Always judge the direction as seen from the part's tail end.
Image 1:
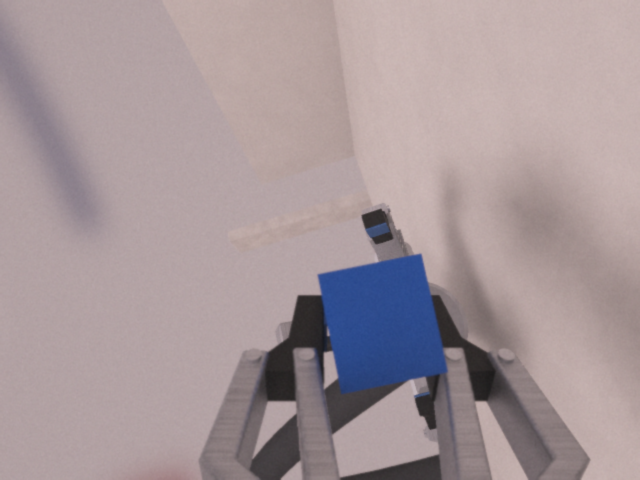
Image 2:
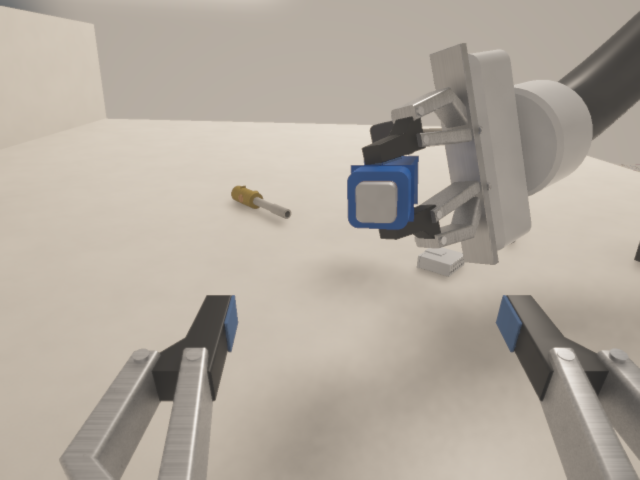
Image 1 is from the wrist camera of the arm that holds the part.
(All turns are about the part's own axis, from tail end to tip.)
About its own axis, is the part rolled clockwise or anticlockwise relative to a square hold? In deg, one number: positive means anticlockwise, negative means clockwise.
11

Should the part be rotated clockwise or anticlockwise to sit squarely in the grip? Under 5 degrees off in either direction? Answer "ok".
clockwise
